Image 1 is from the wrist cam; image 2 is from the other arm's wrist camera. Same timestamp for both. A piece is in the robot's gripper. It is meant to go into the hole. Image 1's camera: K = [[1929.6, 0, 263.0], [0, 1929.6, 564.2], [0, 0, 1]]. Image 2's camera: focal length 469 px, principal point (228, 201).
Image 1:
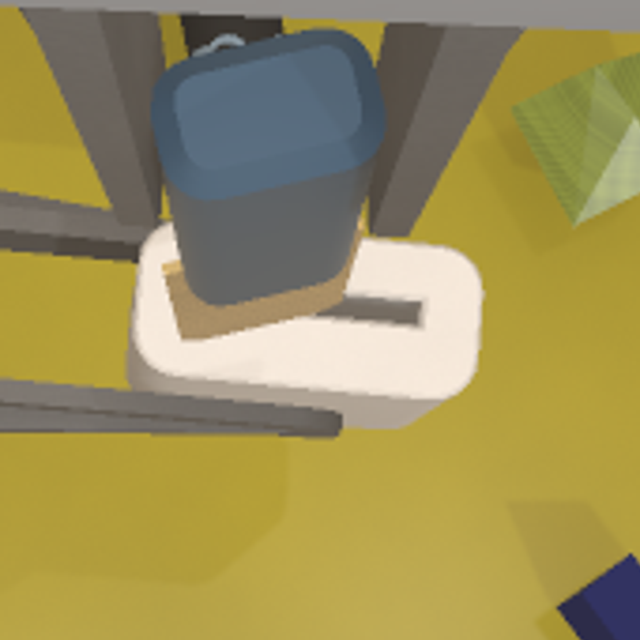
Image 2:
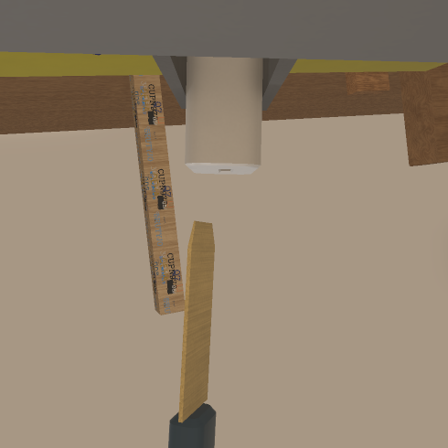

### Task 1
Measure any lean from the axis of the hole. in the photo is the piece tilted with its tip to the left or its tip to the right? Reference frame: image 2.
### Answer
right
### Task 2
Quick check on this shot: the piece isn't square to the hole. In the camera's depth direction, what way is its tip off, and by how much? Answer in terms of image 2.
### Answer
Away from the camera, 5°
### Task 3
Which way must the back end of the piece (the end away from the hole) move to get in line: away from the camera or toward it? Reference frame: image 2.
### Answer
Away from the camera
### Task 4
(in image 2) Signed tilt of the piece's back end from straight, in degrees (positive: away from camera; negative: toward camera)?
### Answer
-5°
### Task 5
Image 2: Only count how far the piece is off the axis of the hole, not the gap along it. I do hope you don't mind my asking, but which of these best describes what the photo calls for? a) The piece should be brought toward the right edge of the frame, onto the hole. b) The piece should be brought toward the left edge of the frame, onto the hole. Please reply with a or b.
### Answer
a
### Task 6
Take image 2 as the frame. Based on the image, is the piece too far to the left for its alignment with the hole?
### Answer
Yes
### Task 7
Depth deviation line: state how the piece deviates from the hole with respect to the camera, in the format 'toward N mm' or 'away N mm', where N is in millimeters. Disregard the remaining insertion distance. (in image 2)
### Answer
toward 13 mm
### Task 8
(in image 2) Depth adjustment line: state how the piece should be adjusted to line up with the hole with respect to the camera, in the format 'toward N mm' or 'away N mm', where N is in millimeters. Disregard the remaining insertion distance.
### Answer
away 13 mm
